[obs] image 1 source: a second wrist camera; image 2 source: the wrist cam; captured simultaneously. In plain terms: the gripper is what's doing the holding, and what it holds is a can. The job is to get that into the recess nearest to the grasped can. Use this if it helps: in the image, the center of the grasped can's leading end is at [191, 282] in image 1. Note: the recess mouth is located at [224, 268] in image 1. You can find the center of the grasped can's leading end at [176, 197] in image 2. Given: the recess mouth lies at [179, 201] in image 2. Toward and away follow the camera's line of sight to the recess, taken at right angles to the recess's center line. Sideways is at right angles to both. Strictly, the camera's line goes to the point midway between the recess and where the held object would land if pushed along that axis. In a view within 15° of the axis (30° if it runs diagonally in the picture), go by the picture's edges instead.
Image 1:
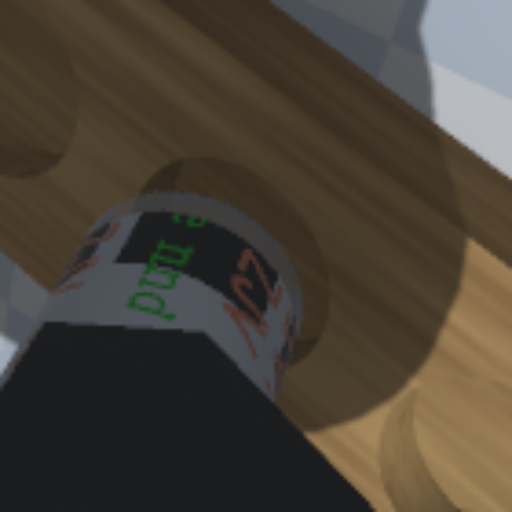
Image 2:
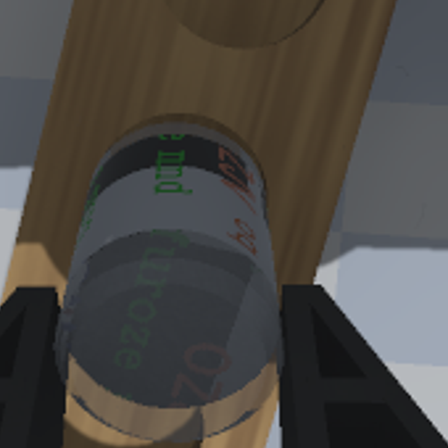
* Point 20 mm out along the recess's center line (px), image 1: [120, 346]
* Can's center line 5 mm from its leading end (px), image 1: [180, 307]
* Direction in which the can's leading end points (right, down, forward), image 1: [0.32, -0.54, 0.78]
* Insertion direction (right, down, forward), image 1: [0.62, -0.41, 0.67]
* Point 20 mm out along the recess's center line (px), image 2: [178, 222]
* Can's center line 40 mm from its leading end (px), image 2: [168, 364]
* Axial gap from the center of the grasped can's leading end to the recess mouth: 4.8 mm
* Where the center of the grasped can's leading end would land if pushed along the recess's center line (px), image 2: [177, 192]
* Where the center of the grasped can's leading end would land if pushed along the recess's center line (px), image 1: [215, 265]

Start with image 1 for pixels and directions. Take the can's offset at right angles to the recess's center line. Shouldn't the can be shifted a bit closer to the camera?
Yes

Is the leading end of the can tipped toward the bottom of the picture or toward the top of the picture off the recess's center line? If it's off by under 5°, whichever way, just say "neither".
Up

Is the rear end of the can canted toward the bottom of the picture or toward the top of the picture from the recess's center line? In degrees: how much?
Down, 17°

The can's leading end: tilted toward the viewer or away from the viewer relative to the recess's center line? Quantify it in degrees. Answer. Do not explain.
Away, 10°
